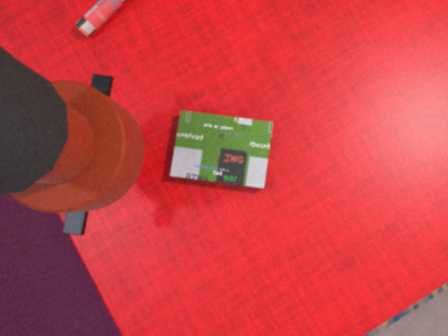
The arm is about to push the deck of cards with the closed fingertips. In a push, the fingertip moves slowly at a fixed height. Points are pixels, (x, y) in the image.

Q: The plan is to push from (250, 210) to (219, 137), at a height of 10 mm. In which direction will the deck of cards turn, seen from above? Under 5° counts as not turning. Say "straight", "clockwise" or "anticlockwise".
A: anticlockwise
